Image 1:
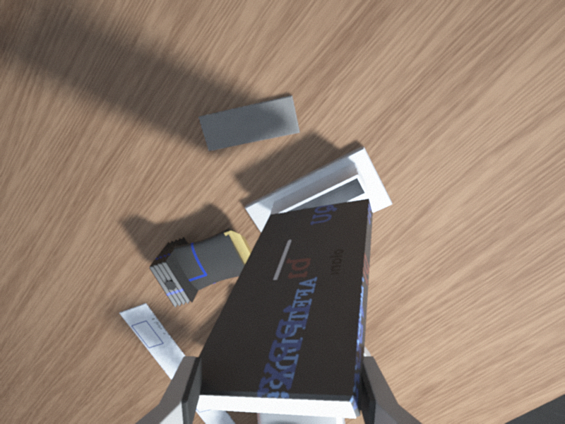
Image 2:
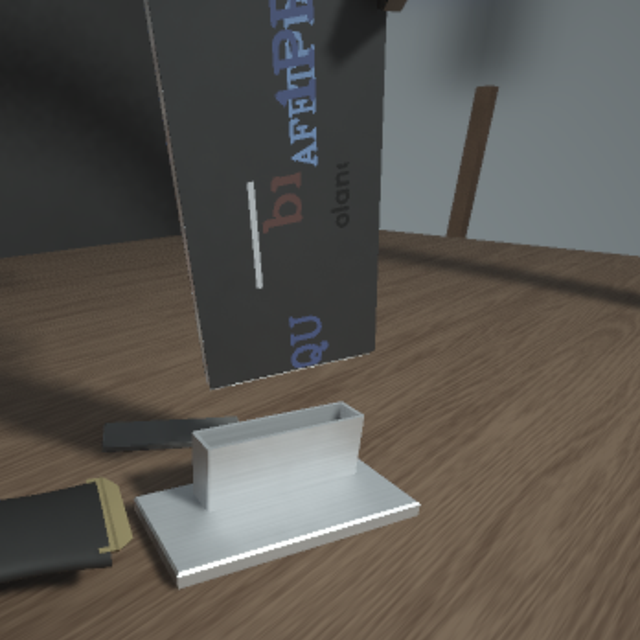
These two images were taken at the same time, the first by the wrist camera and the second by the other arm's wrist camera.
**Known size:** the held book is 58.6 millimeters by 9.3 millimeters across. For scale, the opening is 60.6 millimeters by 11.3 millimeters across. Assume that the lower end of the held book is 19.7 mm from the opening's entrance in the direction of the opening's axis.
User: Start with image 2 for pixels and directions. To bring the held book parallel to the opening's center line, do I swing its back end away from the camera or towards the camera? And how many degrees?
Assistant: away, 7 degrees
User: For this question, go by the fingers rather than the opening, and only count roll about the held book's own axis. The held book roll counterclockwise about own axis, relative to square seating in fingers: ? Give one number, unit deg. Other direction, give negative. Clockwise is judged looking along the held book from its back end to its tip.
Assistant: 19
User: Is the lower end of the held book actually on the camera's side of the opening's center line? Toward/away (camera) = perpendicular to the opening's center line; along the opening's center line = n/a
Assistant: no
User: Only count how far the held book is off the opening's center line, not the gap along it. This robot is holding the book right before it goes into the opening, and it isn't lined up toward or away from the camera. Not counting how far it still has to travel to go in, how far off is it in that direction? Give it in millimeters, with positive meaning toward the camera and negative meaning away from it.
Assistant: -5 mm
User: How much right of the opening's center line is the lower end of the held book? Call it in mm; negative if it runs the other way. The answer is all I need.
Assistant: 2
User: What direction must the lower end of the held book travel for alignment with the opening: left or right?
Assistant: left
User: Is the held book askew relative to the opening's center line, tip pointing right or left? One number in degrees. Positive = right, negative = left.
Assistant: 7
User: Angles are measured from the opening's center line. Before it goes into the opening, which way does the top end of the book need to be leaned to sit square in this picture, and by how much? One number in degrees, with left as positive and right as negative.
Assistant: -7°
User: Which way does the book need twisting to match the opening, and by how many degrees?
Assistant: Counterclockwise, 12°
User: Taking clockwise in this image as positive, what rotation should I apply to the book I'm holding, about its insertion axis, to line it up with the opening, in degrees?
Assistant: -12°
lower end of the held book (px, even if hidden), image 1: (319, 212)
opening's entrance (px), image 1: (316, 206)
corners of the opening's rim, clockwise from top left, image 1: (271, 218), (357, 177), (365, 193), (279, 232)
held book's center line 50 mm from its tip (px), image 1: (302, 268)
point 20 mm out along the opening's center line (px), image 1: (316, 220)
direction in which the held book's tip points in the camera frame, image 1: [0.25, -0.51, 0.82]
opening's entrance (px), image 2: (280, 423)
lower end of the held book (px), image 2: (289, 366)
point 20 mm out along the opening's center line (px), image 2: (284, 371)
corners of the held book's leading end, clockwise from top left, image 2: (207, 380), (362, 344), (372, 352), (212, 390)
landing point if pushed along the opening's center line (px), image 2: (285, 417)
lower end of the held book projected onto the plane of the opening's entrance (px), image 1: (320, 198)
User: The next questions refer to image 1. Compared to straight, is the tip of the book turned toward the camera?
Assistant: Yes
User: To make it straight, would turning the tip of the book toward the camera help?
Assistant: No
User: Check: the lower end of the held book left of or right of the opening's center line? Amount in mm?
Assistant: right, 2 mm
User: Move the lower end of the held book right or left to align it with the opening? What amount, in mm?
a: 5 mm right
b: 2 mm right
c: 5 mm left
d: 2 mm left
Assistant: d
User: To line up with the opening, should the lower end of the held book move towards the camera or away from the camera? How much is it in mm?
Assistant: away, 5 mm
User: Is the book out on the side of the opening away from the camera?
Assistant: No
